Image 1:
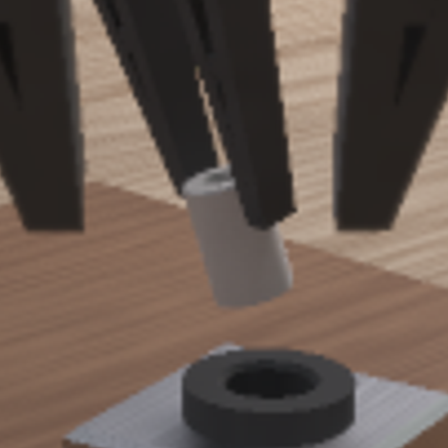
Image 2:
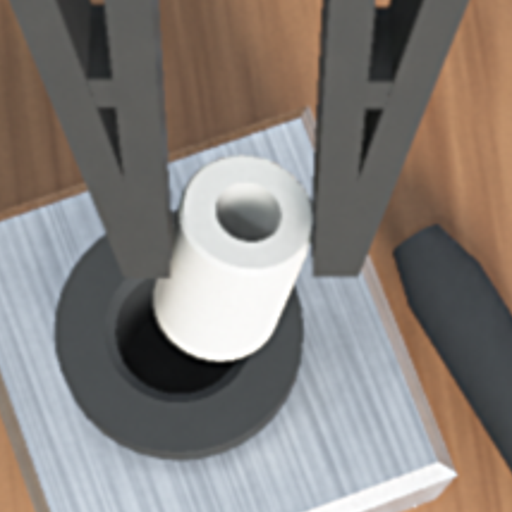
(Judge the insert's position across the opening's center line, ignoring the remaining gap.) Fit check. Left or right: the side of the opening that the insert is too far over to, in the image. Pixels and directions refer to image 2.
Right
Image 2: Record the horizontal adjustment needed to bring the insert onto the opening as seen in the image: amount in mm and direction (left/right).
4 mm left
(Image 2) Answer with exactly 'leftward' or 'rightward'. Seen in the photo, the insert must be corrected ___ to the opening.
leftward
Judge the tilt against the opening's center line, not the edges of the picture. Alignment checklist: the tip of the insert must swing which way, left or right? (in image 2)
right
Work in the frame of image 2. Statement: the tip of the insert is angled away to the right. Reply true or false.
false
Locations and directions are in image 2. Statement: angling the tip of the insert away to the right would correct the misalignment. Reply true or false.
true
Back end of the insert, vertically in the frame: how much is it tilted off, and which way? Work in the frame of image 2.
12.8°, up
